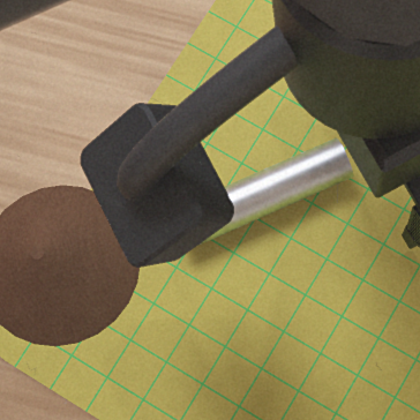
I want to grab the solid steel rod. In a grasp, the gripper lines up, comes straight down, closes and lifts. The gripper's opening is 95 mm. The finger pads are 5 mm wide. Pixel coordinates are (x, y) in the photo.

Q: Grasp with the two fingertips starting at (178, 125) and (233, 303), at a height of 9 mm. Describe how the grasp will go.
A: It's held firmly, and lifts cleanly.
